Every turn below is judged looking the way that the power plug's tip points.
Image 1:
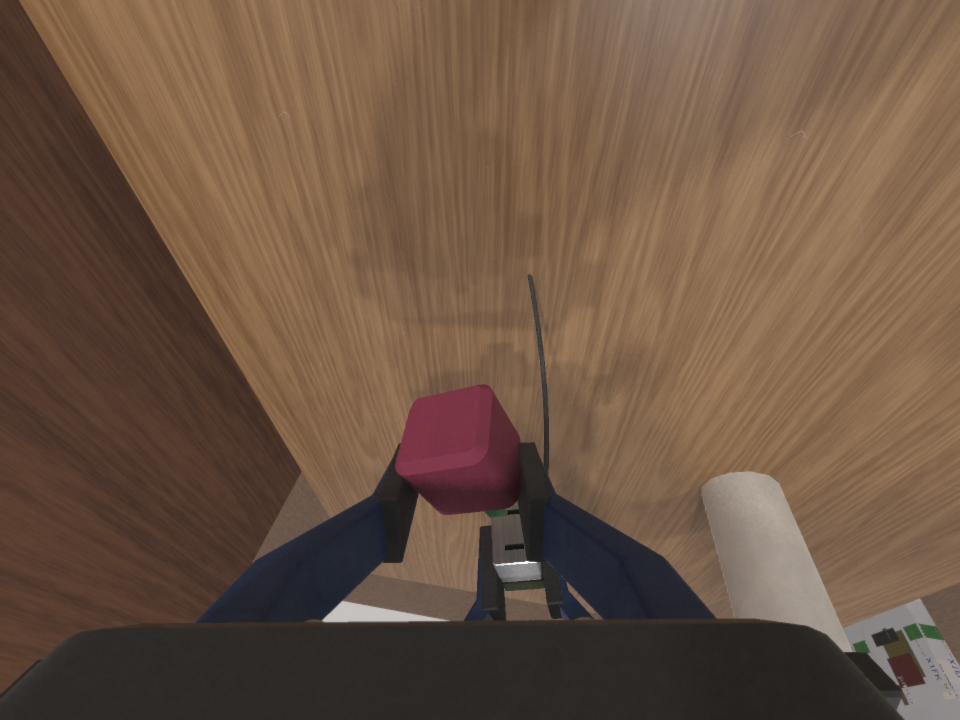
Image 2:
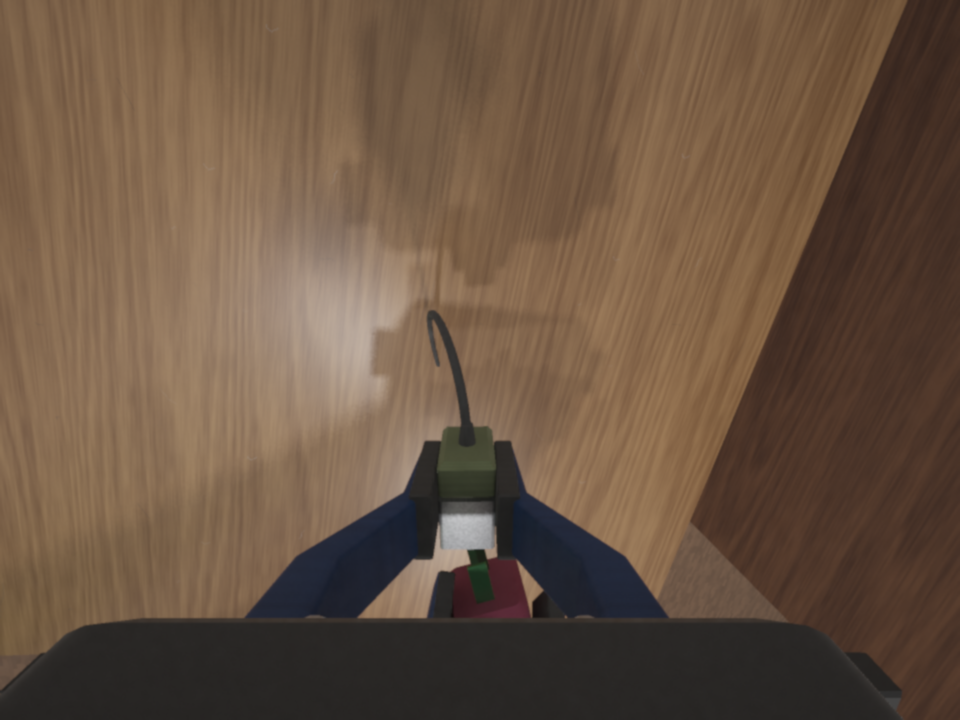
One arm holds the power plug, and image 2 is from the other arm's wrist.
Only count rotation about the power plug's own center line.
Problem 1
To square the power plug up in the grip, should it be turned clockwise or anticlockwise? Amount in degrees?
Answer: 6° anticlockwise
